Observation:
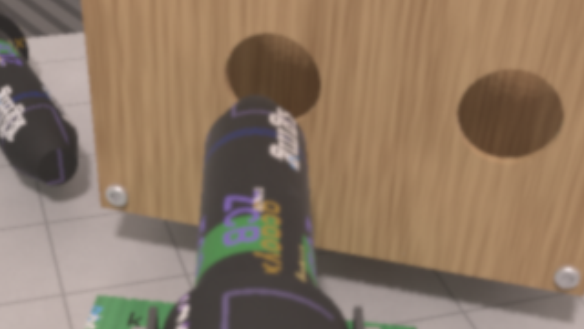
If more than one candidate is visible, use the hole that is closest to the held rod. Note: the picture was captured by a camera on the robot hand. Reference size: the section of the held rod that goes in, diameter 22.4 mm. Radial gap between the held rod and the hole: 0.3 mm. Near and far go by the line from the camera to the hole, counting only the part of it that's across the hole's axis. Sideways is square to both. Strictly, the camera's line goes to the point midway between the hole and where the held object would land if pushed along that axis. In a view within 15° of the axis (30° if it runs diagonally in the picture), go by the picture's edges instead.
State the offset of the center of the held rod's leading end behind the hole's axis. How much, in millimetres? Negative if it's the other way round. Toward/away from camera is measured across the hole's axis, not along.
6.3
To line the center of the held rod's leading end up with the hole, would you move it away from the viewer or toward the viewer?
toward
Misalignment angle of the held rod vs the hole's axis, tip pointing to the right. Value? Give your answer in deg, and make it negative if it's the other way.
-14
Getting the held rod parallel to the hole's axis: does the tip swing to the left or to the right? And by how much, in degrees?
14 degrees right
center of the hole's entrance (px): [272, 81]
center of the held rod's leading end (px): [255, 118]
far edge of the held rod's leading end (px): [244, 139]
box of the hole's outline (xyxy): [224, 33, 321, 126]
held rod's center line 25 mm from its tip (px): [255, 179]
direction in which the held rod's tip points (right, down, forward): [0.00, -0.68, 0.74]
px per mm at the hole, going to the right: 4.4
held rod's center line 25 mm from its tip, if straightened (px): [224, 175]
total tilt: 15 degrees
